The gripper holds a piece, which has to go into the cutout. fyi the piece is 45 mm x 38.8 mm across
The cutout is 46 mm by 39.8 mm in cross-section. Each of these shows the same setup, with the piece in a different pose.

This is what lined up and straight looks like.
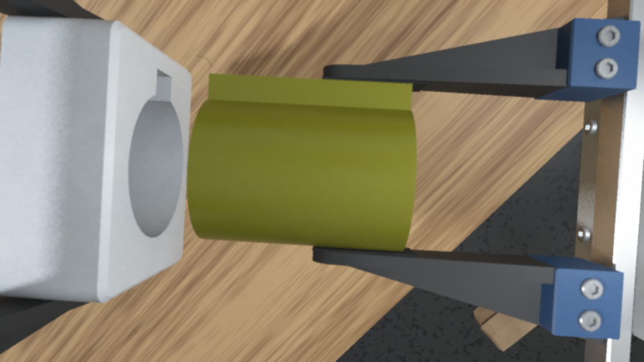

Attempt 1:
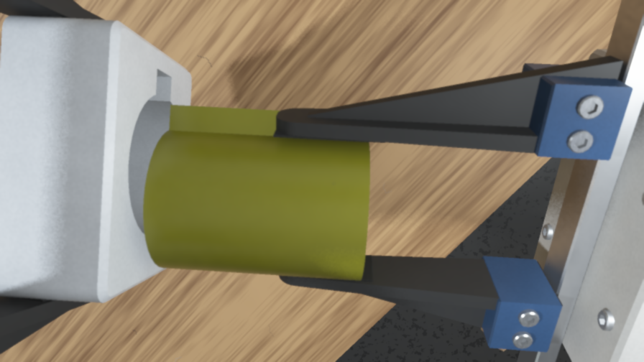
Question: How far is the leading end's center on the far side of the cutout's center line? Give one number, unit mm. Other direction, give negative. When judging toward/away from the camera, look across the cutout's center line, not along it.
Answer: 1.4
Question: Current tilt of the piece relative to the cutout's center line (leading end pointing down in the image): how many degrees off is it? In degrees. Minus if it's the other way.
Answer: 0
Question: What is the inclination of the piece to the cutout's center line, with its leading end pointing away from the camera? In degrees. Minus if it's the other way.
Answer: 0
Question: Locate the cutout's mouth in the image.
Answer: (159, 166)

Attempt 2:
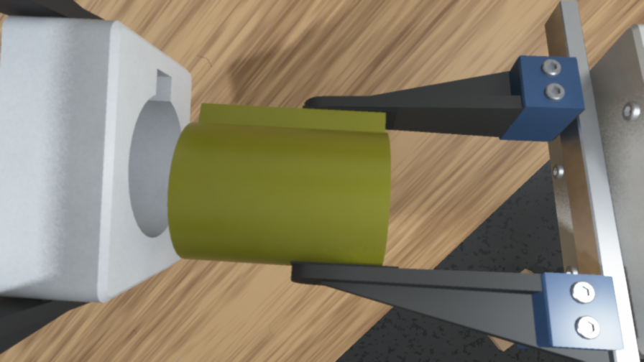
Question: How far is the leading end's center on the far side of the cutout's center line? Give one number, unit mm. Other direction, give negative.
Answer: 3.0
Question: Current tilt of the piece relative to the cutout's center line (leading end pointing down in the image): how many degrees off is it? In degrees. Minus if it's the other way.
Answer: 0
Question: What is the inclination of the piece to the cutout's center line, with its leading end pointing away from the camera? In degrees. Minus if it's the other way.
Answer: 0
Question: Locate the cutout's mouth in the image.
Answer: (159, 166)

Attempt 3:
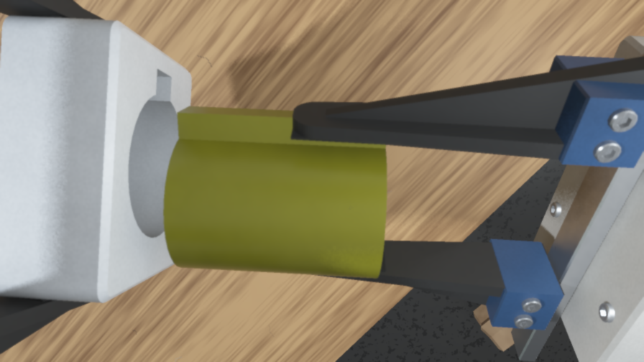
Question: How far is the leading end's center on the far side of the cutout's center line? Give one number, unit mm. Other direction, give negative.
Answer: 2.9
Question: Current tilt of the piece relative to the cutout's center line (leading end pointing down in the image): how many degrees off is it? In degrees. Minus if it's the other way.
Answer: 1
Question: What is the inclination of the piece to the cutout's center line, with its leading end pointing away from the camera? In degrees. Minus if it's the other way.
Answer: 0
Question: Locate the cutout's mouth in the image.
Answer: (159, 166)

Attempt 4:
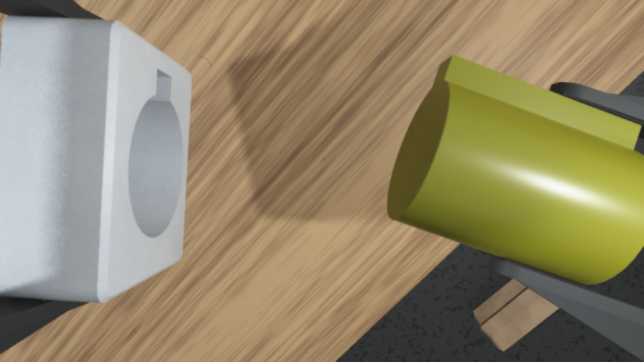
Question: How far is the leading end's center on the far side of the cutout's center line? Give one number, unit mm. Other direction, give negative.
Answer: -4.5
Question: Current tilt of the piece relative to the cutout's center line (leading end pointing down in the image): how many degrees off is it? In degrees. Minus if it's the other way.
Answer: -16
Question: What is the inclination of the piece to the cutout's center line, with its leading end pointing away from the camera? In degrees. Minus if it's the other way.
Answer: -5
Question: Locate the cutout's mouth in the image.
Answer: (159, 166)

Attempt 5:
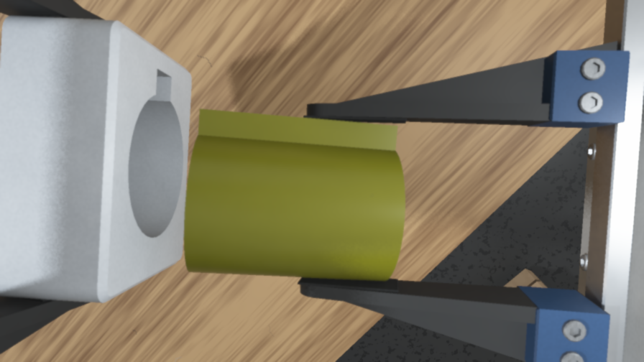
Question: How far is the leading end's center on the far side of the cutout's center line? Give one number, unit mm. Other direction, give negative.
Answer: 0.7
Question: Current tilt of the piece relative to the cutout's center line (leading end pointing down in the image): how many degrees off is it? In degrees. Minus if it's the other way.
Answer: -1
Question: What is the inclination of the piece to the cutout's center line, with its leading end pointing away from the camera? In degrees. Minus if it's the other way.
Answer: -9
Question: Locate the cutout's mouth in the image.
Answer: (159, 166)

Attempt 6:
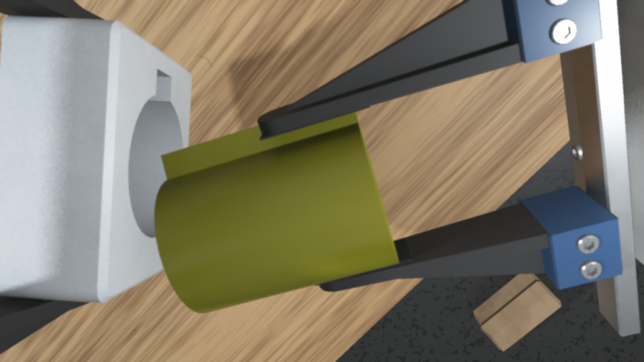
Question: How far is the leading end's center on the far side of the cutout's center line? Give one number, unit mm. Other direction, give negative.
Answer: 2.5
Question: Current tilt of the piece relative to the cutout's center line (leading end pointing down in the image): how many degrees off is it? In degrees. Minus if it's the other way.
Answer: 19
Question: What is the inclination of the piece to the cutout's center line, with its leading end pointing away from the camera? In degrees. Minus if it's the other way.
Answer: 7
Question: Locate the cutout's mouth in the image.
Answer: (159, 166)

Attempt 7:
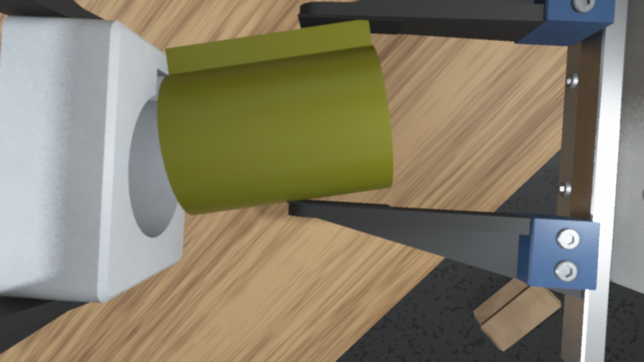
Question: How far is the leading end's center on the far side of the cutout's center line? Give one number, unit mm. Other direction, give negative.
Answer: -1.5
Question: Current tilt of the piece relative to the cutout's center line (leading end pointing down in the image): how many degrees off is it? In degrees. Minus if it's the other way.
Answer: 11
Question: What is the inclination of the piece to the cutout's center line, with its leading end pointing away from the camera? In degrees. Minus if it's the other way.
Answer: -1
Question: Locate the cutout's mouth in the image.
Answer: (159, 166)
